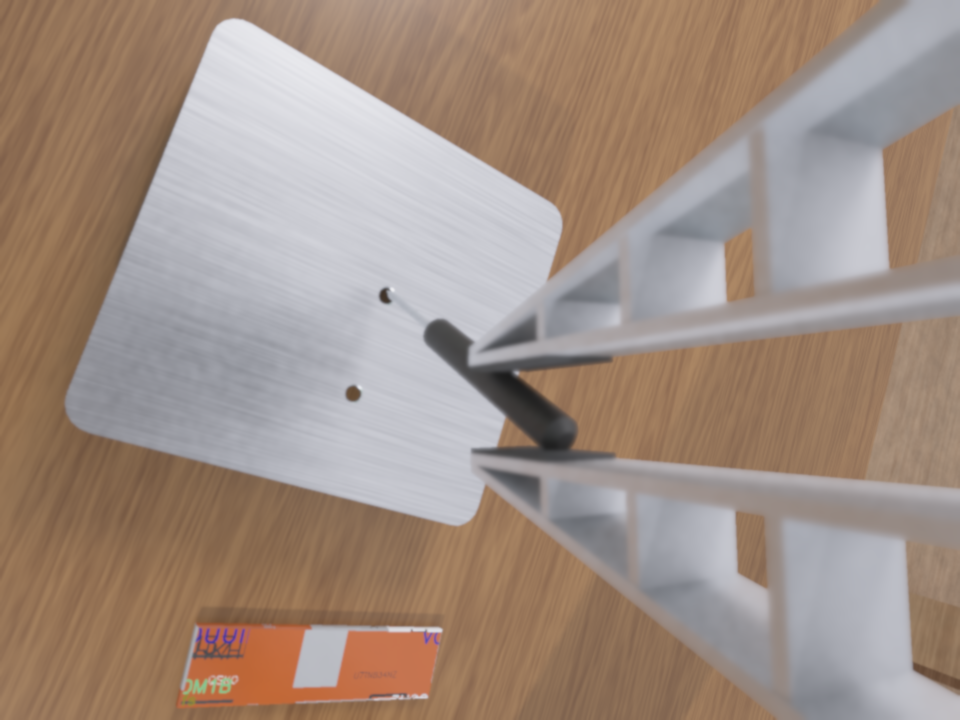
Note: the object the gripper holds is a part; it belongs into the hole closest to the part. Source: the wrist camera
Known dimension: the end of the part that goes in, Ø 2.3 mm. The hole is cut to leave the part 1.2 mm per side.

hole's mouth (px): [387, 295]
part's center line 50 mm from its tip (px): [469, 360]
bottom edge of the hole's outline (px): [388, 304]
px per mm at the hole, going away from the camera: 3.2
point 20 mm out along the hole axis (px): [418, 292]

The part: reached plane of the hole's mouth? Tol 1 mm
no
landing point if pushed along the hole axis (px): [378, 292]
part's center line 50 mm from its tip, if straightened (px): [481, 278]

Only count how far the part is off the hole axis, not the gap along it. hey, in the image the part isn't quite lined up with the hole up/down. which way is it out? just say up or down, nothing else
up

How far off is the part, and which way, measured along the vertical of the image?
1.3 mm toward the top

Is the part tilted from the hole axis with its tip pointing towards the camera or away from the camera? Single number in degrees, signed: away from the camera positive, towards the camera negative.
5

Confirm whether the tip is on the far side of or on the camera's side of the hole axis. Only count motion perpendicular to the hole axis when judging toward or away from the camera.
camera's side

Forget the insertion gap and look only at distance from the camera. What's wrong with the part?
Too close to the camera.
